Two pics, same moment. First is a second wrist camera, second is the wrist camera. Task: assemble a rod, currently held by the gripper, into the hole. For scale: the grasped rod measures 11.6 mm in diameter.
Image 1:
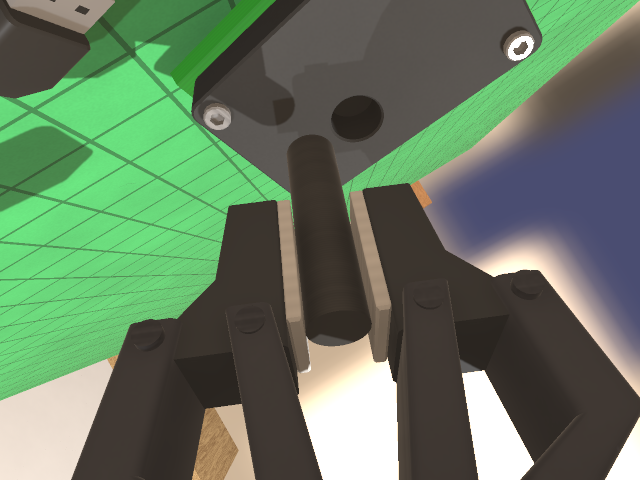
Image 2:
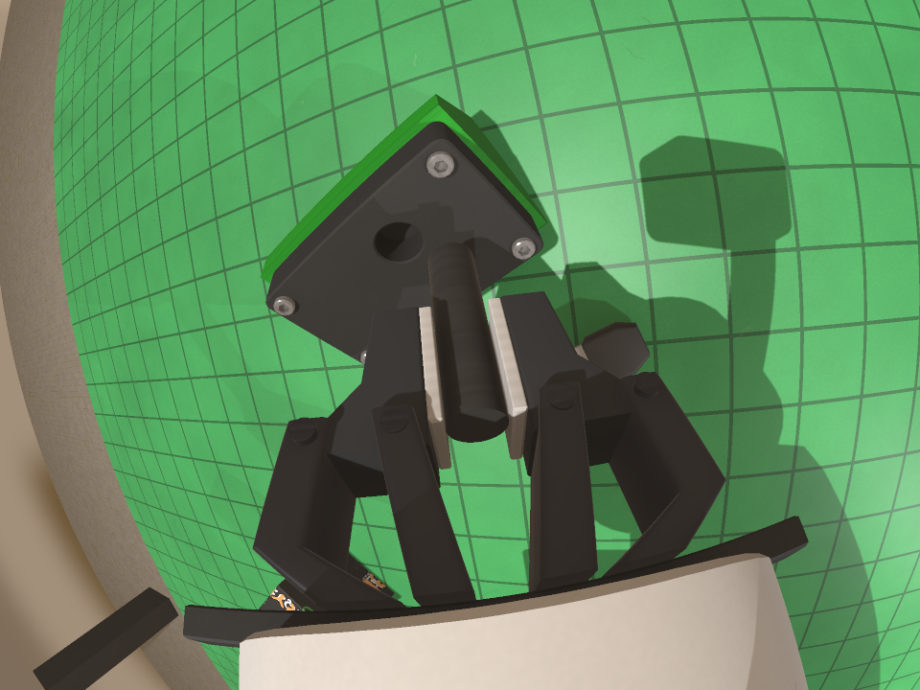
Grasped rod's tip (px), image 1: [310, 154]
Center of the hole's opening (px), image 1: [356, 119]
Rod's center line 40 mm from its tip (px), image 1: [332, 288]
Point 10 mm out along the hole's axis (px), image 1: [363, 143]
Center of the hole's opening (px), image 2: [399, 243]
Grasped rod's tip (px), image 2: [450, 260]
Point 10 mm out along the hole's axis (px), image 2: [399, 266]
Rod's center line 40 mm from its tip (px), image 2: [471, 387]
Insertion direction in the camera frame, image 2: [-0.12, -0.74, 0.66]
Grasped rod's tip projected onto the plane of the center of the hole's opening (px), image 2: [446, 235]
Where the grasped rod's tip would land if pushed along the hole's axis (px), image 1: [306, 127]
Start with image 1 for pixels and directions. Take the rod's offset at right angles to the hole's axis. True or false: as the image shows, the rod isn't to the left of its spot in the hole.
False
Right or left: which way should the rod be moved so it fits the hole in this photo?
right
